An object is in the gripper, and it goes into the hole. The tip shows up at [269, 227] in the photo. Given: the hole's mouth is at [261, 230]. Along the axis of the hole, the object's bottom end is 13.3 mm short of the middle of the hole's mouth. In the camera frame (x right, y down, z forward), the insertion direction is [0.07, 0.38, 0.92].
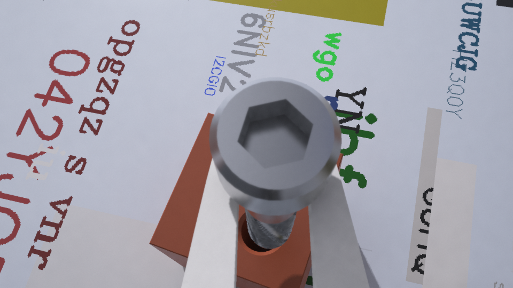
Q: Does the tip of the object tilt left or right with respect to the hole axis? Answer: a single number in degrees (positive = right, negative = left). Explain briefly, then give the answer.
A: Tip at [269, 227]
50 mm back along its center line: [271, 202]
If it were straight, that would be at [261, 196]
The difference has a component of 9.6 px right
At about 2.76 px/mm, that's 9.6 / 2.76 = 3.5 mm
Its rear end leans asin(3.5 / 50) = 4° that way, so its tip points left
=> -4
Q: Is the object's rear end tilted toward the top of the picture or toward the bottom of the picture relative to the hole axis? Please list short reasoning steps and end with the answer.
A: Tip at [269, 227]
50 mm back along its center line: [271, 202]
If it were straight, that would be at [261, 196]
The difference has a component of 5.2 px toward the bottom of the picture
At about 2.67 px/mm, that's 5.2 / 2.67 = 1.9 mm
Its rear end leans asin(1.9 / 50) = 2° that way, so its tip points toward the top of the picture
=> Down
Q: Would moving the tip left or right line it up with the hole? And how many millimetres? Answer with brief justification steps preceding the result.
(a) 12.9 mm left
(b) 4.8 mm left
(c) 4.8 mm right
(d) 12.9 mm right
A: Tip at [269, 227], hole at [261, 230]
Gap along the axis ≈ 13.3 mm
Pushed straight in, it lands at [271, 234]
Its miss has a component of 9.9 px right
Scale that way ≈ 2.06 px/mm
Offset = 9.9 / 2.06 = 4.8 mm
=> b
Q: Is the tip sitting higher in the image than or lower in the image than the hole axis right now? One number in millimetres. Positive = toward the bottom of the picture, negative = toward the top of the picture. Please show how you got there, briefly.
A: Tip at [269, 227], hole at [261, 230]
Gap along the axis ≈ 13.3 mm
Pushed straight in, it lands at [271, 234]
Its miss has a component of 4.1 px toward the bottom of the picture
Scale that way ≈ 2.05 px/mm
Offset = 4.1 / 2.05 = 2.0 mm
=> 2.0
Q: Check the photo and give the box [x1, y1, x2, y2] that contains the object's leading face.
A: [250, 208, 289, 247]
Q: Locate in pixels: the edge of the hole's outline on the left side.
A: [240, 230]
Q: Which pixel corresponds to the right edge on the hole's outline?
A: [282, 229]
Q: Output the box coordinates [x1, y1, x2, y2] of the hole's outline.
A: [240, 209, 282, 251]
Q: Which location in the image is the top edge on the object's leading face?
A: [269, 208]
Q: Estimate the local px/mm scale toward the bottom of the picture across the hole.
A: 2.0
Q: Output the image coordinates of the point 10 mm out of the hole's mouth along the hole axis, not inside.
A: [259, 225]
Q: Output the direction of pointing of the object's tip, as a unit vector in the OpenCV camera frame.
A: [0.00, 0.35, 0.94]
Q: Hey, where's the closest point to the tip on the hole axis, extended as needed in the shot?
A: [259, 223]
